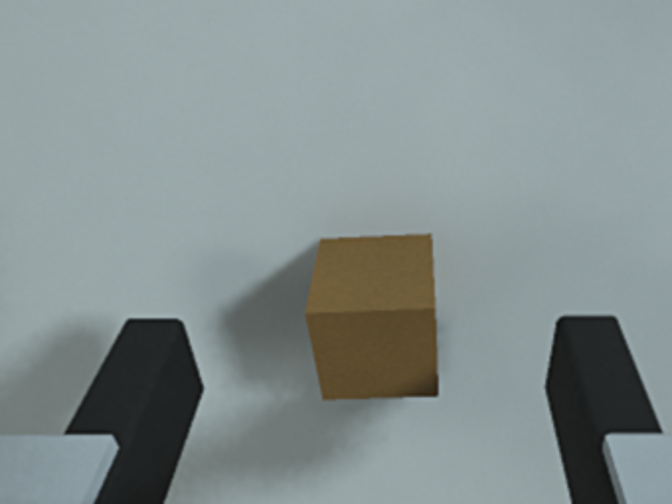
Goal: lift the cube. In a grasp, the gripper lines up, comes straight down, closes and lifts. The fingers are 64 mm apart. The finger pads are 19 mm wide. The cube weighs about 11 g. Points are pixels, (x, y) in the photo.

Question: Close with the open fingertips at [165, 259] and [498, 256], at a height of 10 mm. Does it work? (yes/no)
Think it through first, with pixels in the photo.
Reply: Way in: clear.
The fingers overlap it by 13 mm from their tips.
Width at the pads: 23 mm
Once gripped, the pads press on it head-on.
Weight: about 11 g
Center of mass: [378, 315], 9 mm horizontally from the middle of where it's gripped
The pads can hold that.
Answer: yes
